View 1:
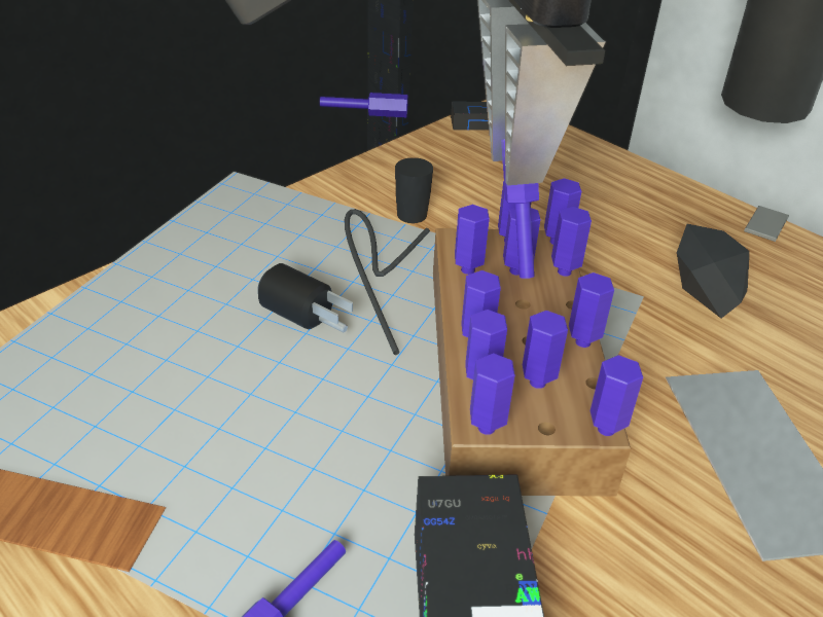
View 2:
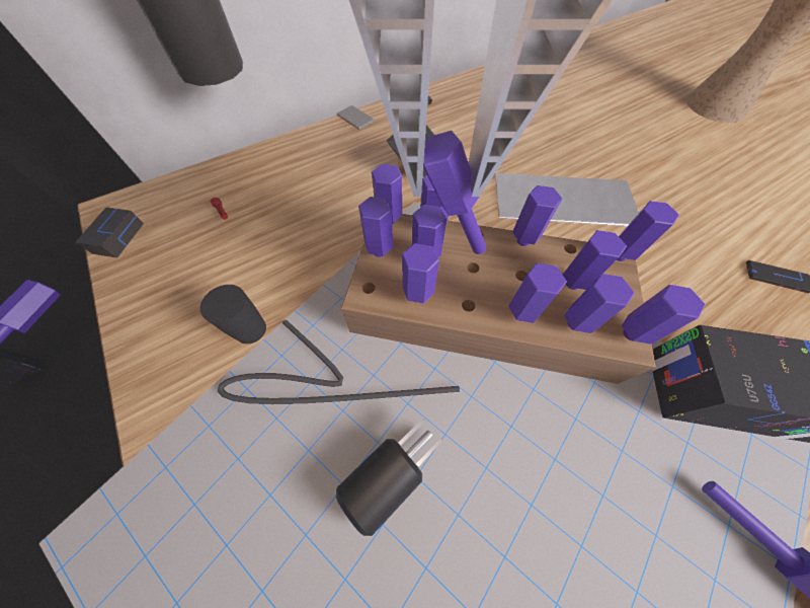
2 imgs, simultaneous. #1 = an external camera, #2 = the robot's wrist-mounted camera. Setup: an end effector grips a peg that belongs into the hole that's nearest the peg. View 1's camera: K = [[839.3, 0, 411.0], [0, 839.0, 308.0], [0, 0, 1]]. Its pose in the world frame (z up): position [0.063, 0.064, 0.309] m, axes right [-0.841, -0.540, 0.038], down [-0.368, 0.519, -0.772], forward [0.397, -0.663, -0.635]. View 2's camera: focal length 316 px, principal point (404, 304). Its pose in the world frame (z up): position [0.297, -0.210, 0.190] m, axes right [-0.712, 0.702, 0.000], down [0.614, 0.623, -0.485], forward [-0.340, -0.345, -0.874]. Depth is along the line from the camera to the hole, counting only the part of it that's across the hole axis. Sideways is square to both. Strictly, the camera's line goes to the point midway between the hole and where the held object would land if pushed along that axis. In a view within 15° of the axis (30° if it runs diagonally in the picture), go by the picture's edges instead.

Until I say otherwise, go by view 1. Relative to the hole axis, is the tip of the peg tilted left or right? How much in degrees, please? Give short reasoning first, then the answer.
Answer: Tip at (527, 276)
30 mm back along its center line: (523, 218)
If it were straight, that would be at (534, 227)
The difference has a component of 12.8 px left
At about 2.04 px/mm, that's 12.8 / 2.04 = 6.3 mm
Its tail end leans asin(6.3 / 30) = 12° that way, so its tip points right
Answer: 12° right

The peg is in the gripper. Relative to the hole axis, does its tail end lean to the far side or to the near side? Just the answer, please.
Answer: far side

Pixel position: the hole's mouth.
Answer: (522, 304)

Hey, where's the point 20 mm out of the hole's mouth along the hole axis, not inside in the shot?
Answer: (527, 273)

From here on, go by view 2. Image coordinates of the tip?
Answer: (479, 248)

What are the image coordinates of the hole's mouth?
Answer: (473, 267)

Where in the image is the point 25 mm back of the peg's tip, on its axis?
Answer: (467, 220)

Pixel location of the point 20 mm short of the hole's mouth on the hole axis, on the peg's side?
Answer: (480, 246)

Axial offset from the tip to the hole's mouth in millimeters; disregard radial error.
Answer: 18.4 mm

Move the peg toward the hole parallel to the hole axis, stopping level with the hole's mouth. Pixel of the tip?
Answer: (473, 267)

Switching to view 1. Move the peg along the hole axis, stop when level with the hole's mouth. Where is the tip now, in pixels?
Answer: (522, 304)
